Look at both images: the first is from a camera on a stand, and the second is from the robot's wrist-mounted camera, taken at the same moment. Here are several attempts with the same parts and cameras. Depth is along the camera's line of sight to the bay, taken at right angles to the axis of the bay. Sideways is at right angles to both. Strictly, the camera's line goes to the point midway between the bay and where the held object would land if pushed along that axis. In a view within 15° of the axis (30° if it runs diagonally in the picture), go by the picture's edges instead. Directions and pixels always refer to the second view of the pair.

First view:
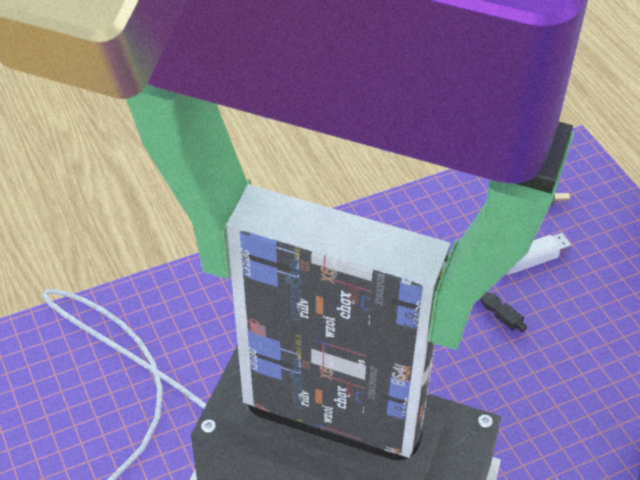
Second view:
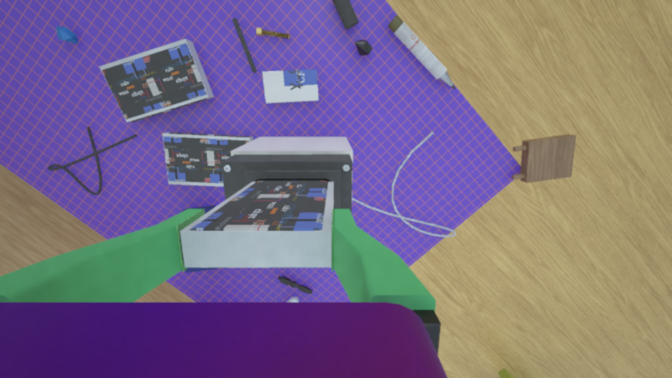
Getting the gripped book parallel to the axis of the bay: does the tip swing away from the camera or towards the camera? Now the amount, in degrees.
Towards, 3.2°
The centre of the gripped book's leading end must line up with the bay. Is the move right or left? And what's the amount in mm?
Left, 0.1 mm
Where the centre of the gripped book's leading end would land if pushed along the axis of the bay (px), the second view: (293,190)

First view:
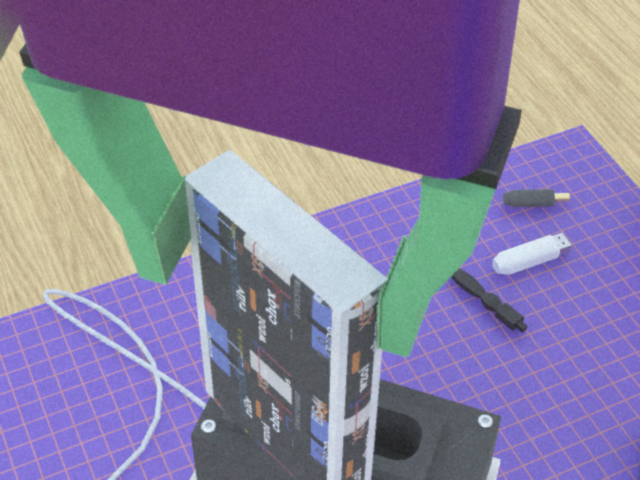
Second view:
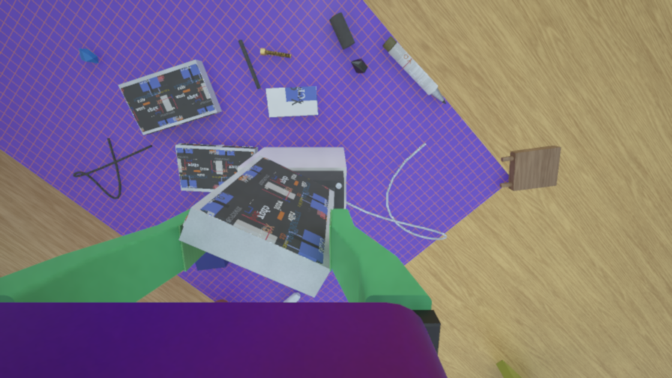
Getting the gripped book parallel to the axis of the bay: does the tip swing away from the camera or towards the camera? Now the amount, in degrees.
Towards, 0.2°
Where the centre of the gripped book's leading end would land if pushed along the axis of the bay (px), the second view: (297,173)

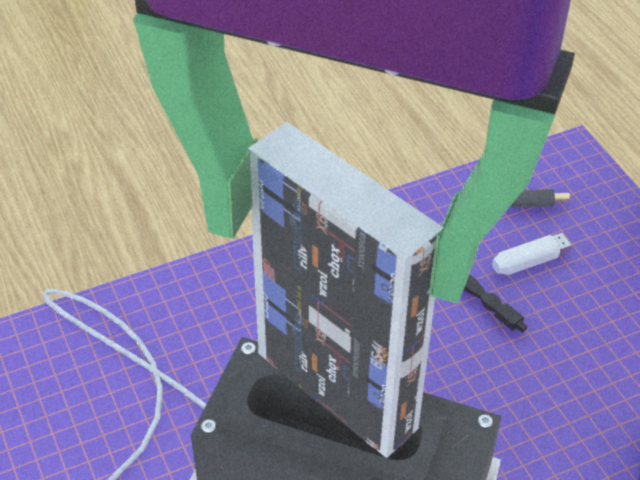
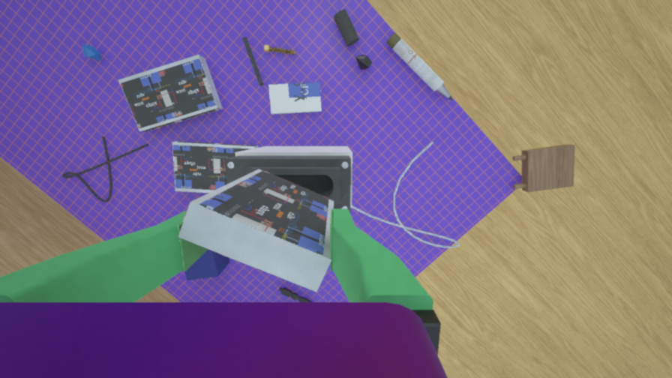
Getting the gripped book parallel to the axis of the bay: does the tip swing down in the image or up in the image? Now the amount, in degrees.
0.0°
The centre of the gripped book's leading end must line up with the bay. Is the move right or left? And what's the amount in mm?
Left, 0.4 mm
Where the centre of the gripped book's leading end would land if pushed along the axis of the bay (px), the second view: (294,191)

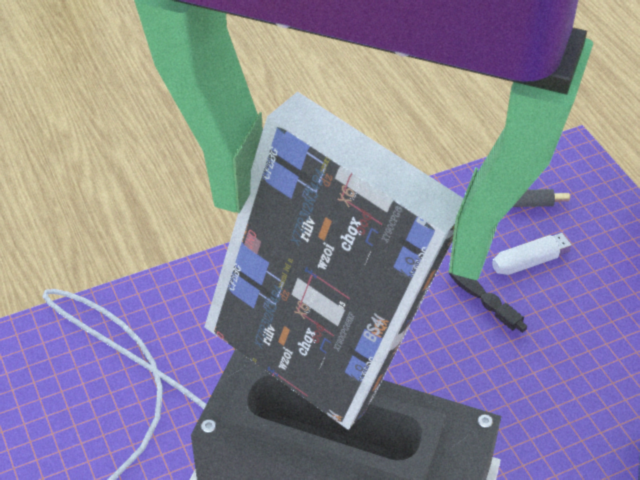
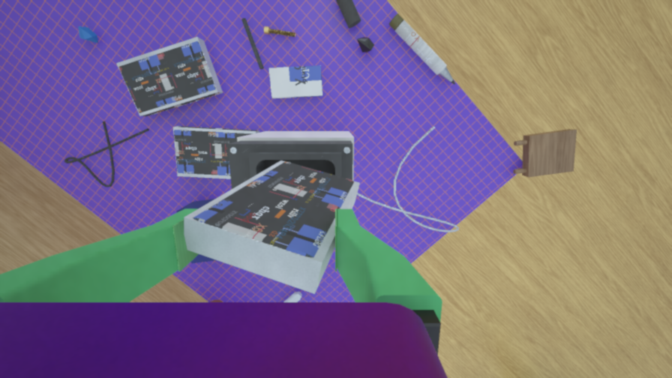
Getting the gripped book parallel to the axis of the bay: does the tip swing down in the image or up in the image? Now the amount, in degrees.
Down, 5.0°
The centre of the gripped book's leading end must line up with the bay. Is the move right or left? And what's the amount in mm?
Left, 20.3 mm
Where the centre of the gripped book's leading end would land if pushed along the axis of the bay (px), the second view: (318,176)

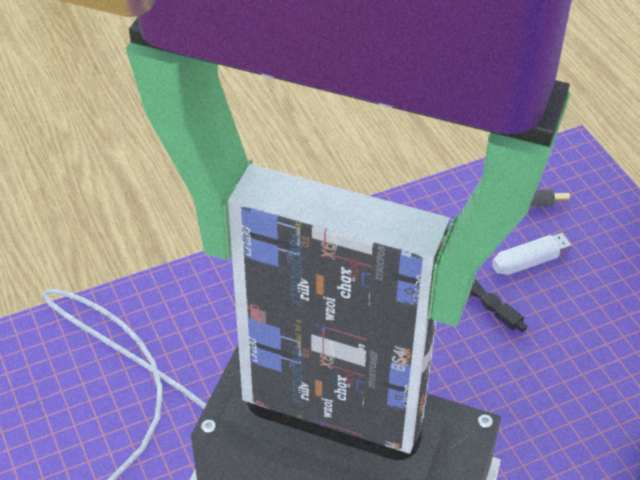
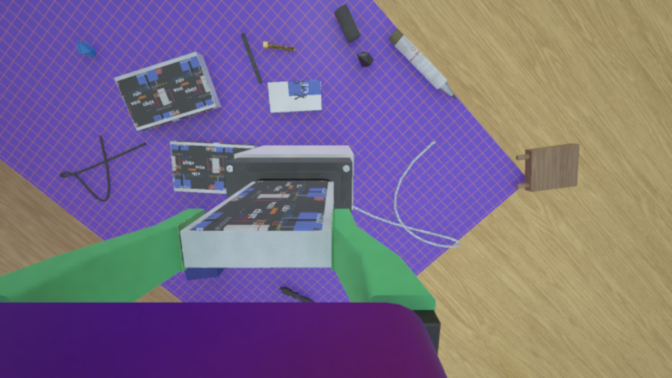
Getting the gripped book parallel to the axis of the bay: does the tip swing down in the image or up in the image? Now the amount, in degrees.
0.0°
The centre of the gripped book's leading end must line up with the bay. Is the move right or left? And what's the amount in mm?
0.0 mm
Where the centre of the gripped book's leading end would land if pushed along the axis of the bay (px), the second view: (293,190)

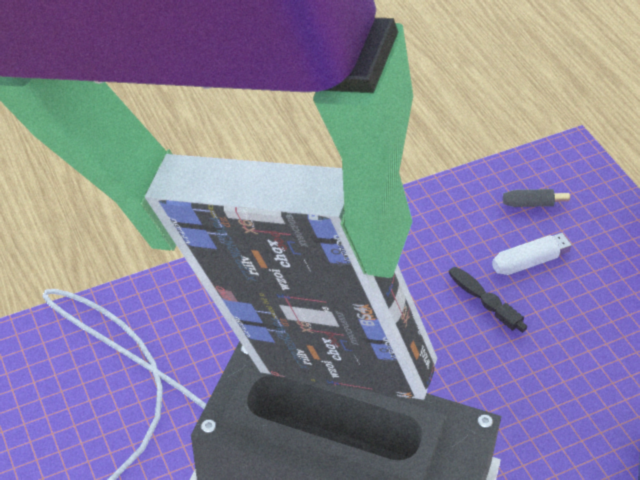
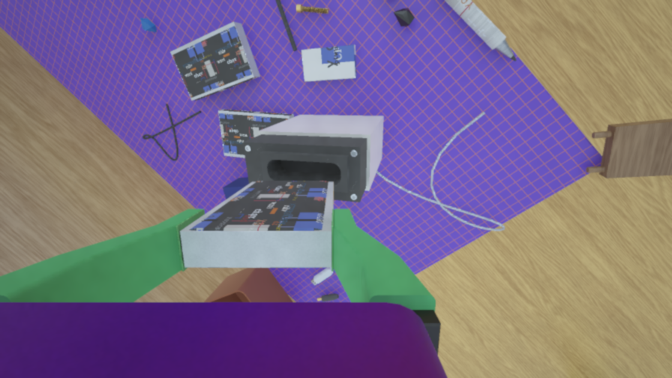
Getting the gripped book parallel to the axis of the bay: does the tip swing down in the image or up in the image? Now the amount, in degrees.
Up, 10.2°
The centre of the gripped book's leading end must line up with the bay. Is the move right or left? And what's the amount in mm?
Right, 1.5 mm
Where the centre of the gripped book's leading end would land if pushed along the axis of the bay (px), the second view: (301,182)
